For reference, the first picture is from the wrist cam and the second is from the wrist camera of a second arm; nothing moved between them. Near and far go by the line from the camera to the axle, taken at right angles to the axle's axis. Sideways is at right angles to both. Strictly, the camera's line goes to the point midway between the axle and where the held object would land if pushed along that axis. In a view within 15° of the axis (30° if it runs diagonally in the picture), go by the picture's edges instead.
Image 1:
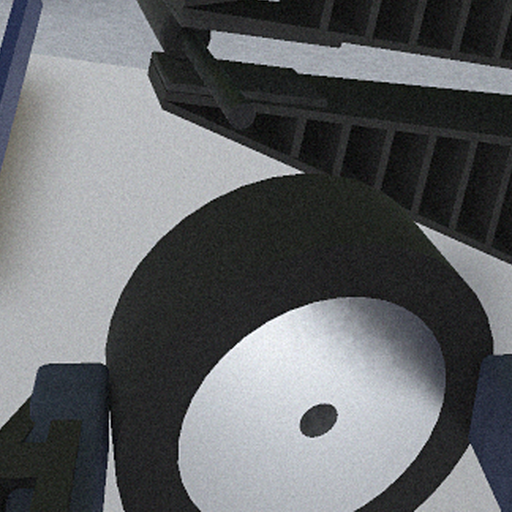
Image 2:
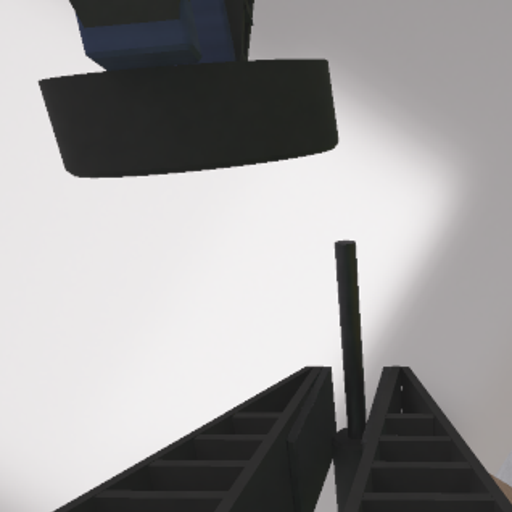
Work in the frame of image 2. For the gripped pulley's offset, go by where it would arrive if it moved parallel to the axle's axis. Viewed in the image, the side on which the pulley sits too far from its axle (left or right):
Left

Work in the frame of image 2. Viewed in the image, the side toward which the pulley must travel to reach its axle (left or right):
Right

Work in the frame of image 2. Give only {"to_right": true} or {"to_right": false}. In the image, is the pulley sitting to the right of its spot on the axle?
{"to_right": false}

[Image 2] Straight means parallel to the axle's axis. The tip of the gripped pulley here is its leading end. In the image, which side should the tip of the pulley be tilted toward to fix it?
Left

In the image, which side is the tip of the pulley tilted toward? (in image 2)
Right

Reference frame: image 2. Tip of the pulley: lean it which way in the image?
Left
